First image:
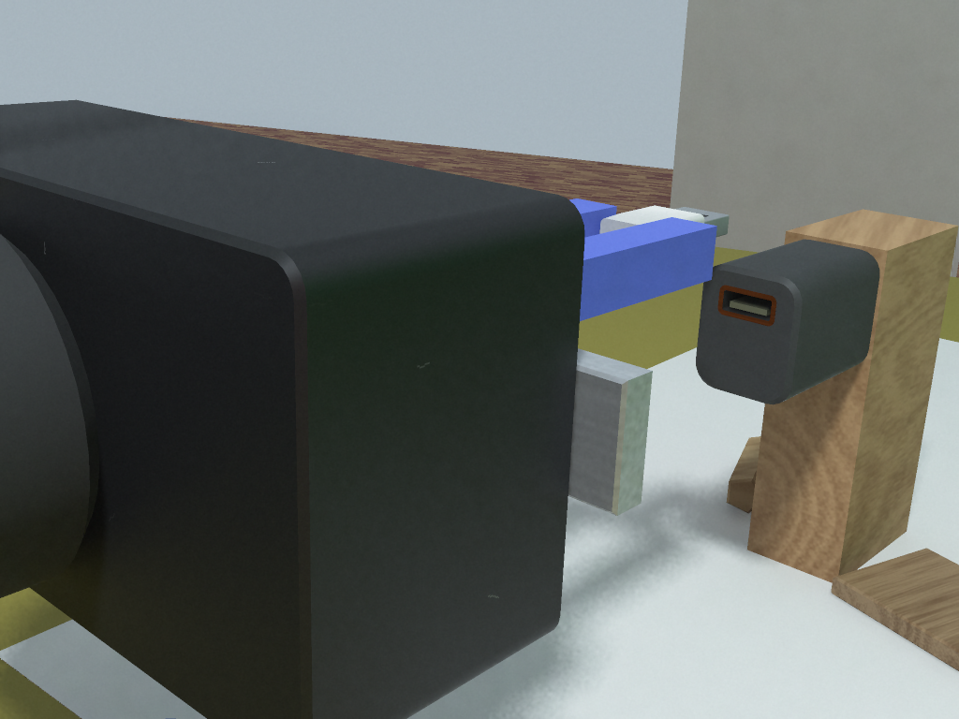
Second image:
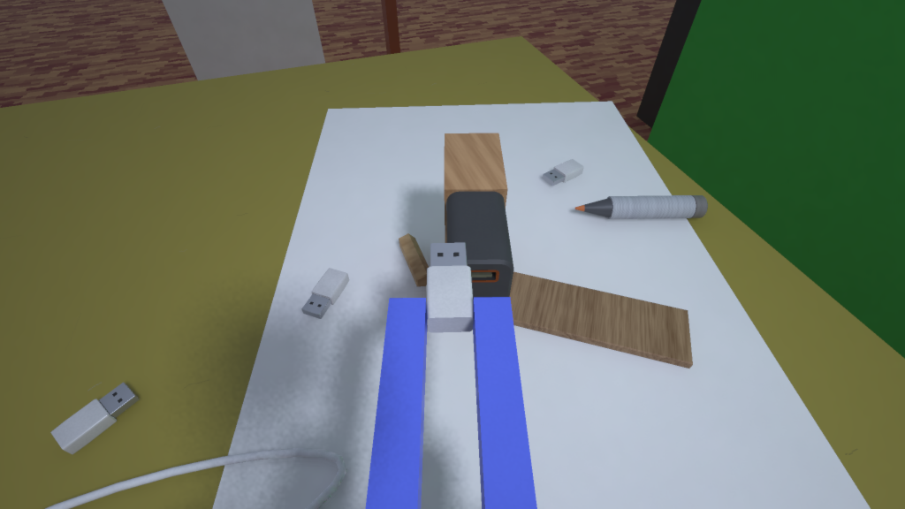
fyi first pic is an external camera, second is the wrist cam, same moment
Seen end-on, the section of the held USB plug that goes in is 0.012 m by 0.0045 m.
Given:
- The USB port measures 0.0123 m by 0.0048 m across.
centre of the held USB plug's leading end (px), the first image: (705, 220)
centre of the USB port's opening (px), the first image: (746, 305)
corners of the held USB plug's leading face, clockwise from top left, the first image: (683, 206), (729, 214), (727, 234), (682, 225)
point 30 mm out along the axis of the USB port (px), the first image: (673, 331)
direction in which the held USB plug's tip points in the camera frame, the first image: [0.66, -0.22, 0.72]
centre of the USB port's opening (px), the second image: (479, 276)
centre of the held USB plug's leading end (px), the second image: (448, 246)
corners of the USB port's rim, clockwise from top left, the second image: (463, 272), (496, 272), (495, 280), (463, 280)
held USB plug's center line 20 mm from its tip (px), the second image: (449, 293)
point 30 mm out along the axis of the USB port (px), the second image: (484, 345)
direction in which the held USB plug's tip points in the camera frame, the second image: [-0.03, -0.73, 0.68]
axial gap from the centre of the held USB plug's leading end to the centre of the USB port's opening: 2 mm
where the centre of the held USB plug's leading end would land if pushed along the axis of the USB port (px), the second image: (448, 243)
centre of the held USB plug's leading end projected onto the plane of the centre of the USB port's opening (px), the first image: (709, 219)
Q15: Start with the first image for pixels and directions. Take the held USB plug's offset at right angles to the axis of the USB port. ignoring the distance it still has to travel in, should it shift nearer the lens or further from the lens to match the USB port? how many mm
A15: nearer the lens, 3 mm
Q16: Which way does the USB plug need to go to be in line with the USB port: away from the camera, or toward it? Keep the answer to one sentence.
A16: It needs to go toward the camera.
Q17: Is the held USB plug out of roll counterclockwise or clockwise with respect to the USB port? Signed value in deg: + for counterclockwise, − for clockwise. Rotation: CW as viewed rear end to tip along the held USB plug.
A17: 0
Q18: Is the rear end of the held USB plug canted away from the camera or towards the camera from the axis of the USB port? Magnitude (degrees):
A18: 1 degree towards
